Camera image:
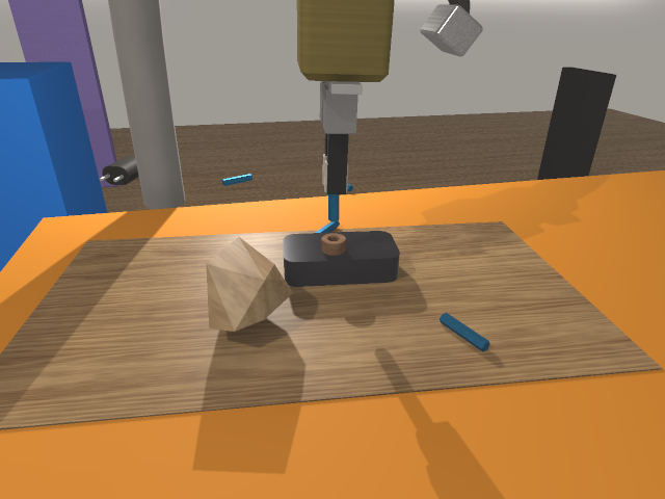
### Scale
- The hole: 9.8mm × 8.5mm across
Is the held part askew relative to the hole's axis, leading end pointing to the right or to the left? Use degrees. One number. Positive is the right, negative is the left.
0
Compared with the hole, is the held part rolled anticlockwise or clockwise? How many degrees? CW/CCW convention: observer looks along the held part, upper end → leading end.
Hard to tell from this view: somewhere between 33 deg clockwise and 12 deg anticlockwise. A closer look or another angle would help.
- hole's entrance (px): (333, 238)
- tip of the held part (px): (333, 220)
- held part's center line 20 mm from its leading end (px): (333, 197)
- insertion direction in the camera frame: [-0.01, 0.88, 0.47]
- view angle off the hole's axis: 64 deg
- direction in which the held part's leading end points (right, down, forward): [-0.01, 0.89, 0.47]
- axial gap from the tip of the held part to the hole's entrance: 16.6 mm
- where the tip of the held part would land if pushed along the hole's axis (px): (333, 238)
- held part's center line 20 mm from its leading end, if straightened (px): (334, 197)
